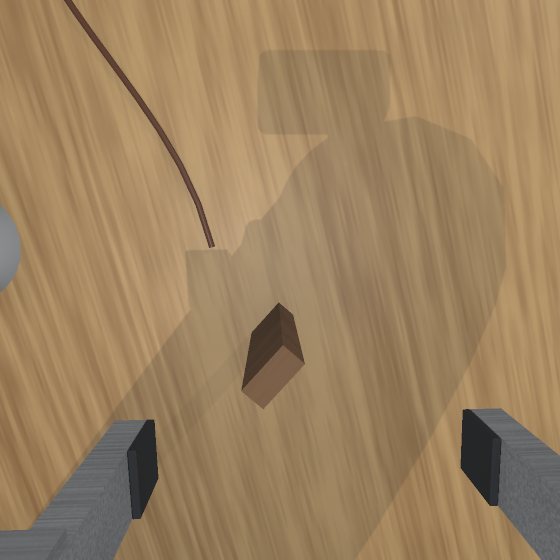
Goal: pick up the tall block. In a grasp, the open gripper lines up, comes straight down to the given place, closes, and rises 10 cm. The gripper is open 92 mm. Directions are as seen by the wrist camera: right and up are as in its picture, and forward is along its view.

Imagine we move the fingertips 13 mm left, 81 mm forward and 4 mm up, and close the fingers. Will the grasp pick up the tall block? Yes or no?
Yes

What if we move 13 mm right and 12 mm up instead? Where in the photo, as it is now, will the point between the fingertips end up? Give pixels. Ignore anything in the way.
[351, 403]

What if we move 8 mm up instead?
[309, 418]

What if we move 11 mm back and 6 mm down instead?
[312, 482]

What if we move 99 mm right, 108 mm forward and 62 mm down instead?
[472, 479]
